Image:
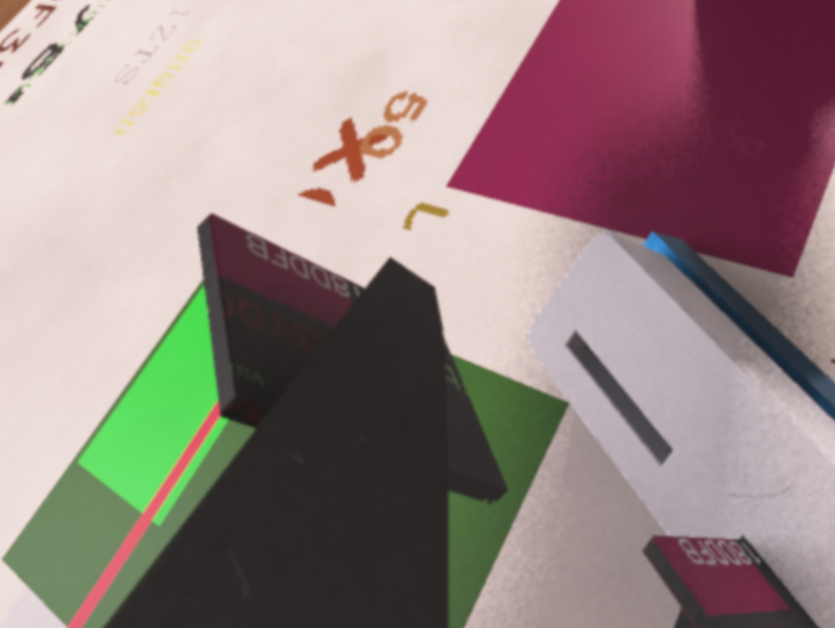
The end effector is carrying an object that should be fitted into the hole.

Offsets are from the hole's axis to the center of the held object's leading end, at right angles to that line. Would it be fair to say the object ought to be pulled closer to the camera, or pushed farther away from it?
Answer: pushed

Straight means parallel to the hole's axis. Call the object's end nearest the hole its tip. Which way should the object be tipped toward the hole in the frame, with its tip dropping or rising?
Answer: rising

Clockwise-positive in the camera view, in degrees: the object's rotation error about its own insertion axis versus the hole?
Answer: 5°

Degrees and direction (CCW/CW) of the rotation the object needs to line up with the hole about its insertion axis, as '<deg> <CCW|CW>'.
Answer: 5 CCW

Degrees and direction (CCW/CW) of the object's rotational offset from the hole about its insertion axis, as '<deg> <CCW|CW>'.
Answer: 5 CW

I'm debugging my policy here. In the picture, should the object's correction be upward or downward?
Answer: Upward

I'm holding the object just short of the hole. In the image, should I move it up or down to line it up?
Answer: up

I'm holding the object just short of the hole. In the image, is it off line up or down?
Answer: down
